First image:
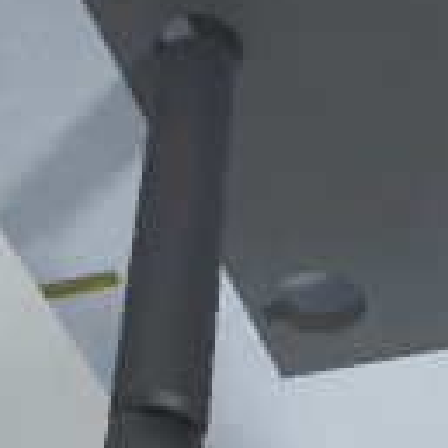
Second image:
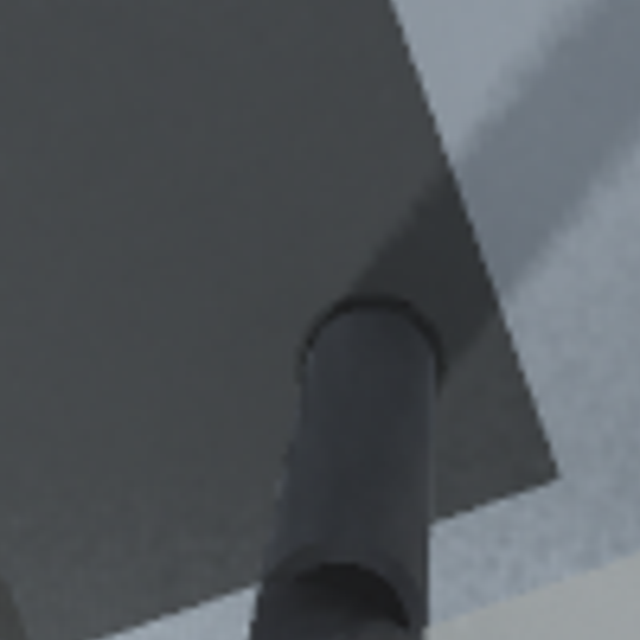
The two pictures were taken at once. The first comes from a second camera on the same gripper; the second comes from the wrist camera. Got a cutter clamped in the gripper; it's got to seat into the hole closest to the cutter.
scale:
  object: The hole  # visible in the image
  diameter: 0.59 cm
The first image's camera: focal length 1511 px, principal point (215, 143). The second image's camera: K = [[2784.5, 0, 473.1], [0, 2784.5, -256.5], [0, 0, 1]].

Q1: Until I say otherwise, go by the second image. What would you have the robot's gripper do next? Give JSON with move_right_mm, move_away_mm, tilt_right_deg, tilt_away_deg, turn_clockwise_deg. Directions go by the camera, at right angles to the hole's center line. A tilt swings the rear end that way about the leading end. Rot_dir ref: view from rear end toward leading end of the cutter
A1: {"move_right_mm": 0.0, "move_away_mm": 0.1, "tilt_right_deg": 0, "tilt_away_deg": 0, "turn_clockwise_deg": 0}
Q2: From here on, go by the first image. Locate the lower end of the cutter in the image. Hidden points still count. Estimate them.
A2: (197, 61)
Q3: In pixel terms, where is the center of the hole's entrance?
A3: (198, 50)
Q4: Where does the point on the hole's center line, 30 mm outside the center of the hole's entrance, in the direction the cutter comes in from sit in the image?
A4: (159, 386)
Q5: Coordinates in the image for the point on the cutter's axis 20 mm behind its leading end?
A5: (174, 272)
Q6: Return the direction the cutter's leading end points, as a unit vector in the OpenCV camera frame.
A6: [0.06, -0.68, 0.73]
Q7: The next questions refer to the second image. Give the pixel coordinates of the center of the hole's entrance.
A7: (371, 365)
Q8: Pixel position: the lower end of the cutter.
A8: (371, 370)
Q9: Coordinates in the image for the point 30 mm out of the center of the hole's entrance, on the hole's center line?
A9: (346, 605)
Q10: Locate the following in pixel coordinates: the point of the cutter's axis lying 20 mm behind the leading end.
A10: (353, 515)
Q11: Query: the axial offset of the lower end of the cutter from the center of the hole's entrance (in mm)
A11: 1.1
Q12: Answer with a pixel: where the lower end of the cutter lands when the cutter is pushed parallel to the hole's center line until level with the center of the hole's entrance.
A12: (371, 363)
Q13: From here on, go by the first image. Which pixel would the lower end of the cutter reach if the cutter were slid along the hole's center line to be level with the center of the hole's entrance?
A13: (198, 51)
